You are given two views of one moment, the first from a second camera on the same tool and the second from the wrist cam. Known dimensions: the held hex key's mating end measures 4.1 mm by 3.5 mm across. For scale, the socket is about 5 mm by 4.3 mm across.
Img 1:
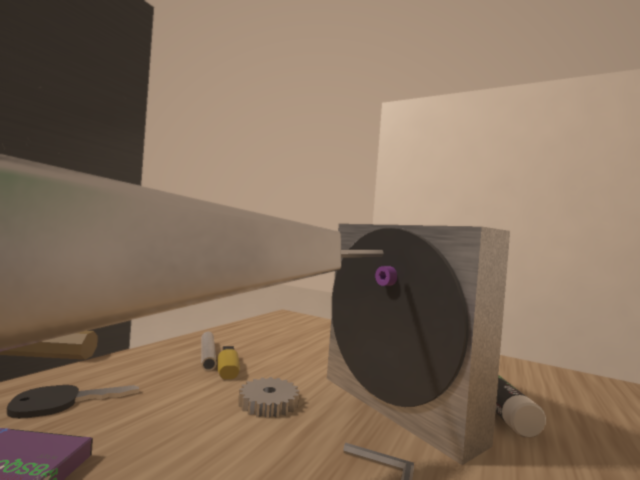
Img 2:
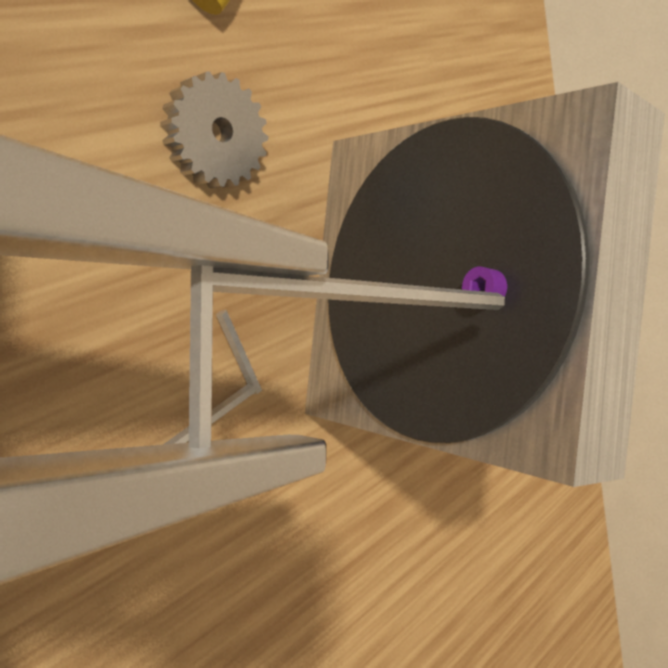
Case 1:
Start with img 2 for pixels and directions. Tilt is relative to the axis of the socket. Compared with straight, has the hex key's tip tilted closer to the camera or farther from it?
Closer to the camera.

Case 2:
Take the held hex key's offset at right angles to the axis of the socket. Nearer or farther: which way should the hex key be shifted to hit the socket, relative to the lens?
Farther

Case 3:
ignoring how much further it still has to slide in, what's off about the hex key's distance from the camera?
it's too close

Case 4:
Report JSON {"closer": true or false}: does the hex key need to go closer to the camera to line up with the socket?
{"closer": false}

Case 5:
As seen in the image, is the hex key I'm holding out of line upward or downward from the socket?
downward

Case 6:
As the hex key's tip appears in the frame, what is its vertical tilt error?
Tip tilted up
